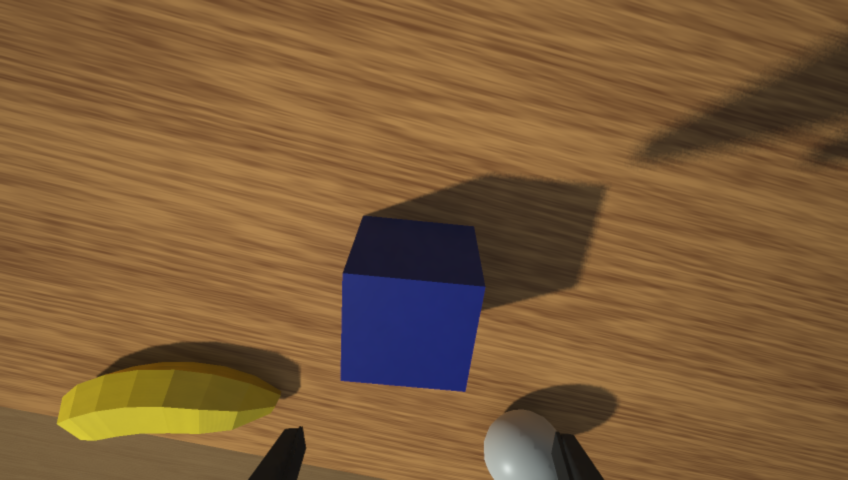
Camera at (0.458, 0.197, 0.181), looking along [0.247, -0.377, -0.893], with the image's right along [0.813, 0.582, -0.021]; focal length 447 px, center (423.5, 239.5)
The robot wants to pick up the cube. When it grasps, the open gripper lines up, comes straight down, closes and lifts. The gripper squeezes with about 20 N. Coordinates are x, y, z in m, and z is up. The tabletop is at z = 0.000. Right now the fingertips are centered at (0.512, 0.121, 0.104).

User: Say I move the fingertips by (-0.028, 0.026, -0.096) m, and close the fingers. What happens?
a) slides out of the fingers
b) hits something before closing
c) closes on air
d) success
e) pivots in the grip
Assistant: c

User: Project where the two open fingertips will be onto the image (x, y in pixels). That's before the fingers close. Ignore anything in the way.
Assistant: (337, 170) and (489, 172)

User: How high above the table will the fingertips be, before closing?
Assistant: 0.008 m
